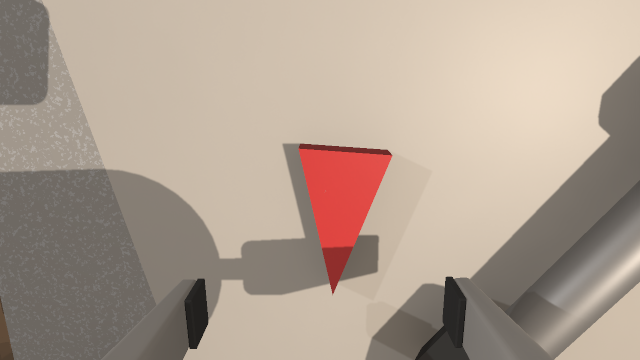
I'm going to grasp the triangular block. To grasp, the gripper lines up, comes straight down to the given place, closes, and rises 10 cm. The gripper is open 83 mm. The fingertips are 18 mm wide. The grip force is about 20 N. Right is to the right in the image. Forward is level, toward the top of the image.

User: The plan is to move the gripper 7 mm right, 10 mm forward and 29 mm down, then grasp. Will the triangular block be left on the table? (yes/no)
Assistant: yes

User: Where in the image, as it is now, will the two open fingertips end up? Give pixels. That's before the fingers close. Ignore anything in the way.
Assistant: [240, 241] and [441, 239]

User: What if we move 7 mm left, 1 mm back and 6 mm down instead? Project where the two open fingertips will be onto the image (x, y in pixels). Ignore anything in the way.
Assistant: [192, 294] and [418, 292]

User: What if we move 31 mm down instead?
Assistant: [227, 260] and [422, 259]
